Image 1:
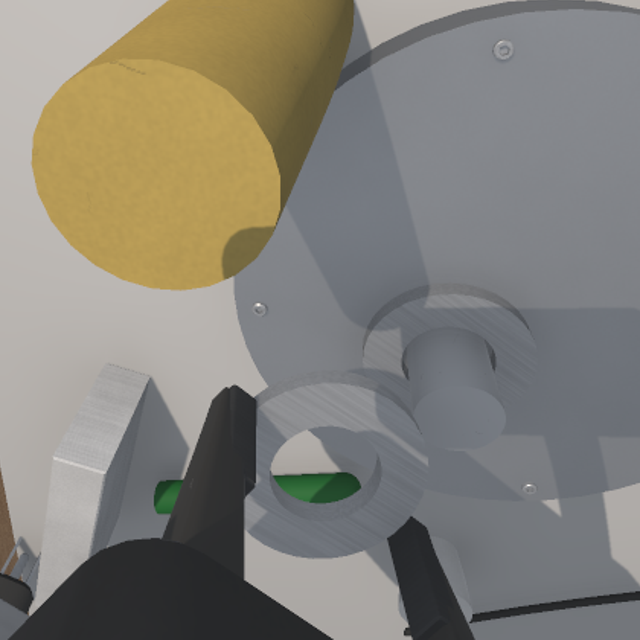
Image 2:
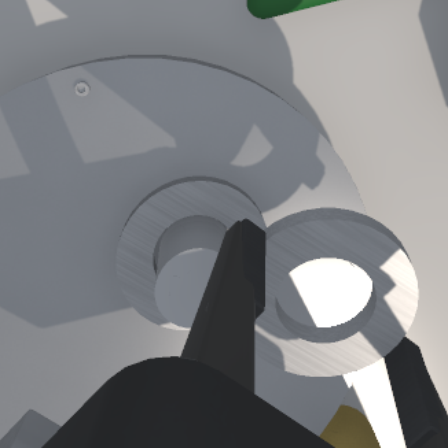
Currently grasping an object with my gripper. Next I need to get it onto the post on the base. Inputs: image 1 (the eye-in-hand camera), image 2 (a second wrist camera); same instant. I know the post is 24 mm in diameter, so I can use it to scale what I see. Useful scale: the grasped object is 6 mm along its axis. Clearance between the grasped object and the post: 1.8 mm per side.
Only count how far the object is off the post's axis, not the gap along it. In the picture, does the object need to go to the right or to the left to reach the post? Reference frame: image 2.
It needs to go to the left.
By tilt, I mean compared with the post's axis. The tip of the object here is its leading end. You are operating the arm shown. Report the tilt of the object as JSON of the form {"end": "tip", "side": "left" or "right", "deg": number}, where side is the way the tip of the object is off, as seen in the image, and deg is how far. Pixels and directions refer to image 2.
{"end": "tip", "side": "right", "deg": 12}
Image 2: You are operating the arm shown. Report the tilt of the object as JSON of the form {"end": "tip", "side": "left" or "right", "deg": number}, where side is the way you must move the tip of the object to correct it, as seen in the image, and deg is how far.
{"end": "tip", "side": "left", "deg": 12}
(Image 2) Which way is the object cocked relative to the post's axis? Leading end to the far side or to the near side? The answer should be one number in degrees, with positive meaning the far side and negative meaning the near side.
-9
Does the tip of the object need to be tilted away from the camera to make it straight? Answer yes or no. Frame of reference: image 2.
yes
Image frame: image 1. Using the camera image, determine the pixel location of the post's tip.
(458, 419)
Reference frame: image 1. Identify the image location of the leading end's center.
(323, 458)
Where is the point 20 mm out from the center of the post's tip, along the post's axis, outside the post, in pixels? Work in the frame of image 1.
(471, 488)
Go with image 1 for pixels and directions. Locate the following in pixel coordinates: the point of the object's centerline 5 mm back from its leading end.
(325, 473)
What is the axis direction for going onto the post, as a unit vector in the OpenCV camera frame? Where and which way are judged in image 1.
[0.12, -0.43, 0.90]
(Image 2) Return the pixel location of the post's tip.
(196, 288)
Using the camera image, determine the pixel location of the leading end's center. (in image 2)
(323, 286)
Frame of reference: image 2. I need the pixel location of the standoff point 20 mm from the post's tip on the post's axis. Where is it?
(198, 329)
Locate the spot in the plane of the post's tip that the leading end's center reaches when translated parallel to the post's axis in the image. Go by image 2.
(312, 263)
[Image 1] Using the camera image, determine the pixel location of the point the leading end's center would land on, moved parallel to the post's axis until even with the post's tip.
(326, 415)
